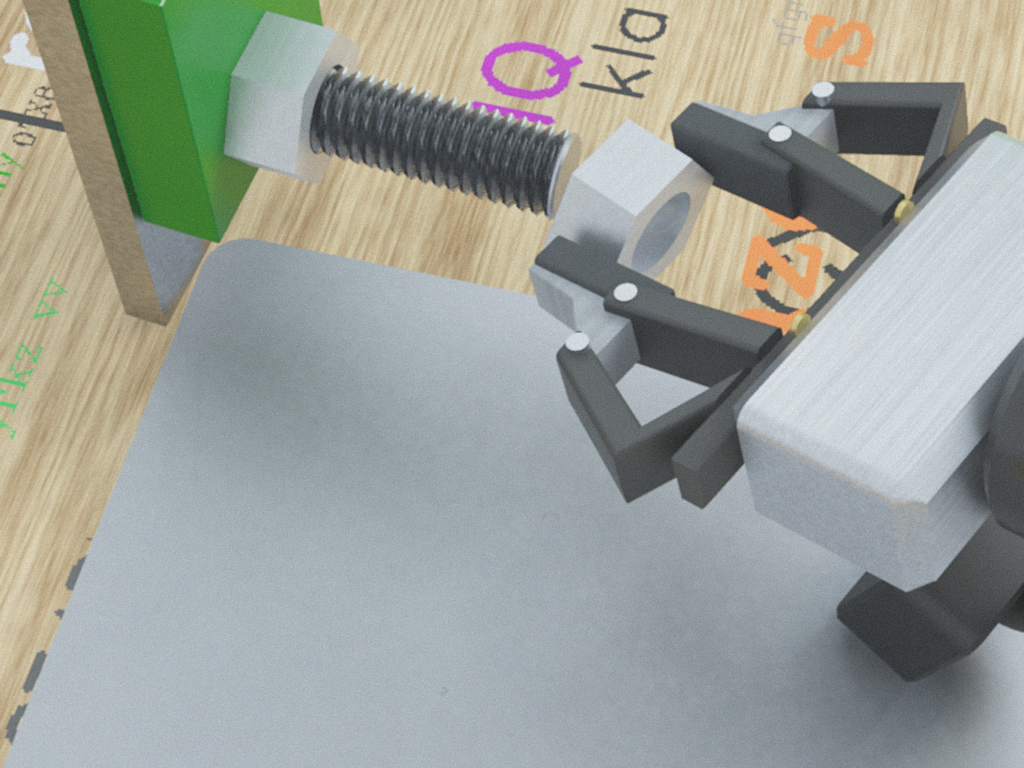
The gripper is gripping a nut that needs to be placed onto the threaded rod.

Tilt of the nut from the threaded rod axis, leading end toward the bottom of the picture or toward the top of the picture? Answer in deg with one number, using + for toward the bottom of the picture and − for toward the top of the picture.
-16
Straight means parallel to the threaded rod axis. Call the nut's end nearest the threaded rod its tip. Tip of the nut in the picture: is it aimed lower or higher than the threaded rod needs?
higher
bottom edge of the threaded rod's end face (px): (555, 217)
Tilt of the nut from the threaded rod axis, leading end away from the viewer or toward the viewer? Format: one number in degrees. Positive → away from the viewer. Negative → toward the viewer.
12
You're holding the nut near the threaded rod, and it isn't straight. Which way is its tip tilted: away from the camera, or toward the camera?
away
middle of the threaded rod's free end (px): (567, 177)
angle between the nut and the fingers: 15°
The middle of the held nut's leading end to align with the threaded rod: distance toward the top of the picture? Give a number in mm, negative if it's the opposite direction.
1.2
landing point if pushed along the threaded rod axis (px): (565, 182)
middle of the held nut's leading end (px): (598, 191)
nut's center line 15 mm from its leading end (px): (653, 228)
